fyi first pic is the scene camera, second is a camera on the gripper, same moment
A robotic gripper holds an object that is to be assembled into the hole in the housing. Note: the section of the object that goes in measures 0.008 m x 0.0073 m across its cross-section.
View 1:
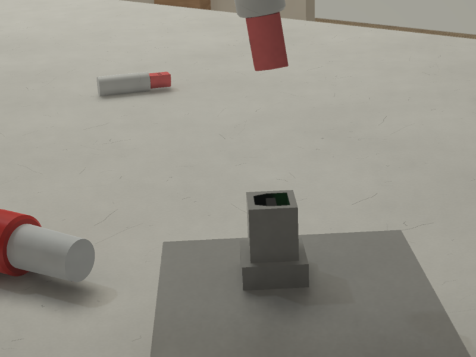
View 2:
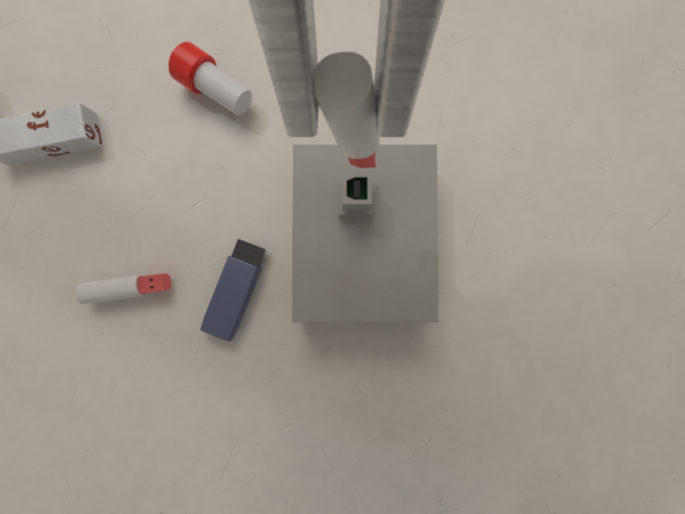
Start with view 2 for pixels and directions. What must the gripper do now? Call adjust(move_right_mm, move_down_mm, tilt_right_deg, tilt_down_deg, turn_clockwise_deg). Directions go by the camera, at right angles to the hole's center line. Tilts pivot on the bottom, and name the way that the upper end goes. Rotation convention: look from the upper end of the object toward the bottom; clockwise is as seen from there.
adjust(-0.9, 2.7, 8, 0, 0)

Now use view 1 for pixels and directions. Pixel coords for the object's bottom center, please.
[270, 65]

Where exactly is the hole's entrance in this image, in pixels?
[271, 199]

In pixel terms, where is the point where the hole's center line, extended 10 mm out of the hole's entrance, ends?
[270, 157]

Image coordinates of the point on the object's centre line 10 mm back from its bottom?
[263, 21]

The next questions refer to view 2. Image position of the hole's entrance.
[356, 188]

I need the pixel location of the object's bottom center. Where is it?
[363, 154]

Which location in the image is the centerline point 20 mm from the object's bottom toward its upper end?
[355, 126]

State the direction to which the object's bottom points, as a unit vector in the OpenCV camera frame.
[0.14, 0.03, 0.99]

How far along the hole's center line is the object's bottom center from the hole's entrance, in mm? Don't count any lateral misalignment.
30.4 mm

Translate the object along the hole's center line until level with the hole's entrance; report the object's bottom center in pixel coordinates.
[359, 181]

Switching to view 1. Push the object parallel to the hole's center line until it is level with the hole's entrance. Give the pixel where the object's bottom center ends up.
[274, 195]
